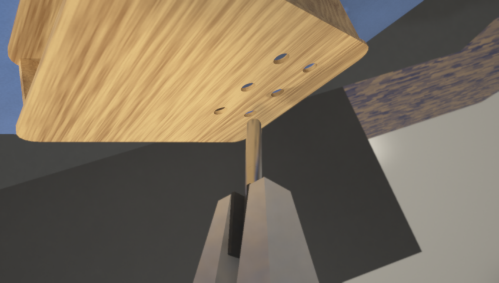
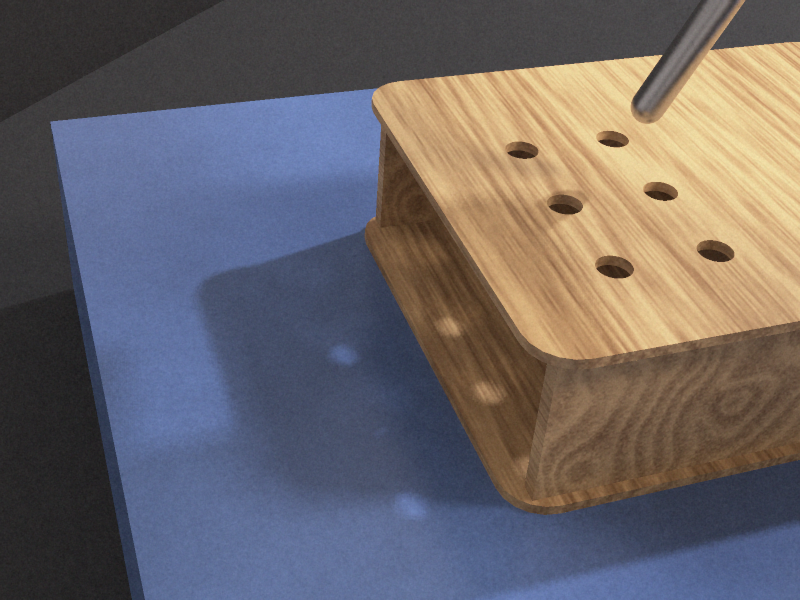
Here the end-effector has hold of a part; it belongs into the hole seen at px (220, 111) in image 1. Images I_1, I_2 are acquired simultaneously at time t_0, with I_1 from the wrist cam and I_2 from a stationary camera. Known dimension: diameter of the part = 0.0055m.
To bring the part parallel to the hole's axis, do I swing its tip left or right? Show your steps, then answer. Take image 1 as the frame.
Tip at [253, 120]
20 mm back along its center line: [253, 164]
If it were straight, that would be at [272, 169]
The difference has a component of 16.3 px left
At about 2.9 px/mm, that's 16.3 / 2.9 = 5.6 mm
Its back end leans asin(5.6 / 20) = 16° that way, so its tip points right
Final answer: Left
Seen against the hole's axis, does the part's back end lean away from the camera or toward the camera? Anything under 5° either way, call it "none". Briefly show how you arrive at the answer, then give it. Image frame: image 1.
If it were straight, the part would be seen about 69° from end-on
It's seen about 48° from end-on
Its back end leans 69 - 48 = 21° toward the camera, so its tip points away from the camera
Final answer: Toward
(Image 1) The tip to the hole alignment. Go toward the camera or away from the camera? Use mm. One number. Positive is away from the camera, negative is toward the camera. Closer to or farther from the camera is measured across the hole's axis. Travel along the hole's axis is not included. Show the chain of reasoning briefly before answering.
Image 1: tip at [253, 120], hole at [220, 111]
Image 2: tip at [638, 120], hole at [612, 138]
Let g be the gap along the axis, d the offset away from image 1's camera, and s the offset to the right in image 1
s ≈ 11.0 mm
In image 1 it looks 7.0 mm out along the axis: 0.91 g + 0.42 d - 0.02 s = 7.0
In image 2 it looks 3.4 mm across the axis (right is positive): -0.99 d - 0.16 s = 3.4
Solving: g = 10.3 mm, d = -5.2 mm
Final answer: +5.2
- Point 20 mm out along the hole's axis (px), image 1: [235, 156]
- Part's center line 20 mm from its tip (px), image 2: [714, 11]
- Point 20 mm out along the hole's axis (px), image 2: [633, 31]
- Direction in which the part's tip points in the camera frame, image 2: [-0.49, 0.76, 0.43]
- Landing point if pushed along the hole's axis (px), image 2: [626, 176]
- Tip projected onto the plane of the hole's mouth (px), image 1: [245, 96]
